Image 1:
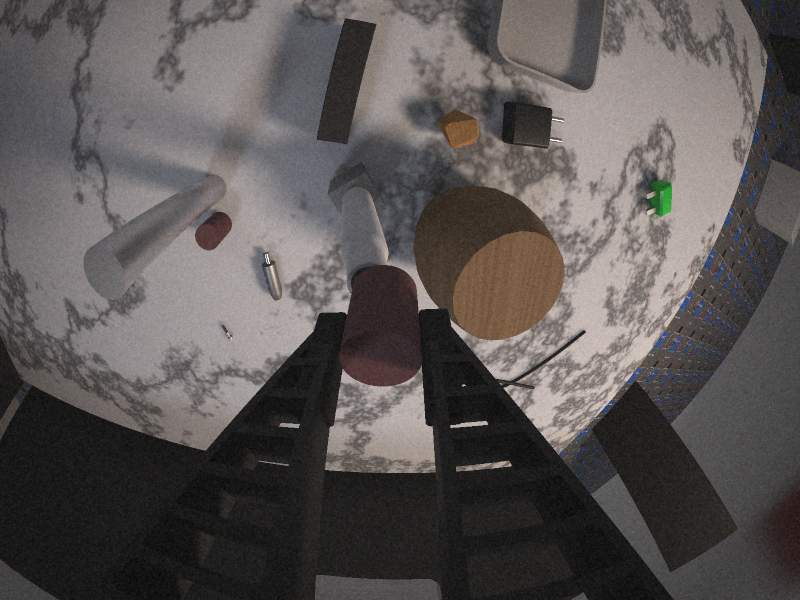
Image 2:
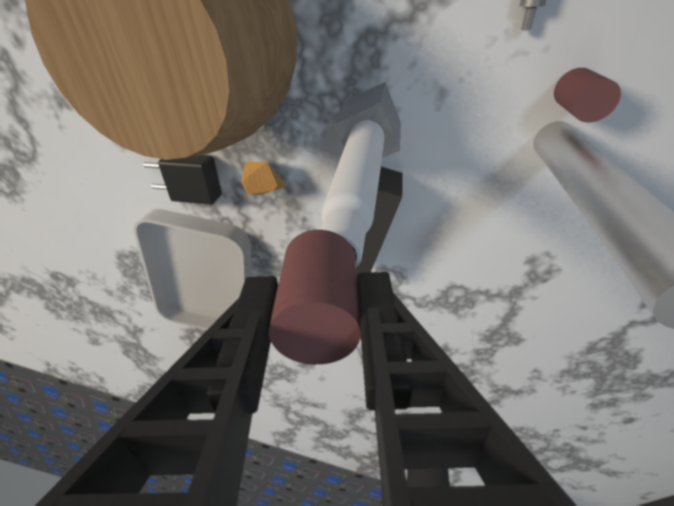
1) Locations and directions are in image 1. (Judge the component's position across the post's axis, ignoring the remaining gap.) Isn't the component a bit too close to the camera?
No
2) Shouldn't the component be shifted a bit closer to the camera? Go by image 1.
Yes
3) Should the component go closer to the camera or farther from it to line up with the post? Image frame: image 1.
Closer
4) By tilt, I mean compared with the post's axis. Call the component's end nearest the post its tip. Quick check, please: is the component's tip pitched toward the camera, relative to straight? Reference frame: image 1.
Yes
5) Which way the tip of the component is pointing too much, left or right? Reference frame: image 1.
It points too much to the right.
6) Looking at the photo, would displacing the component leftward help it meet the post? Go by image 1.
Yes
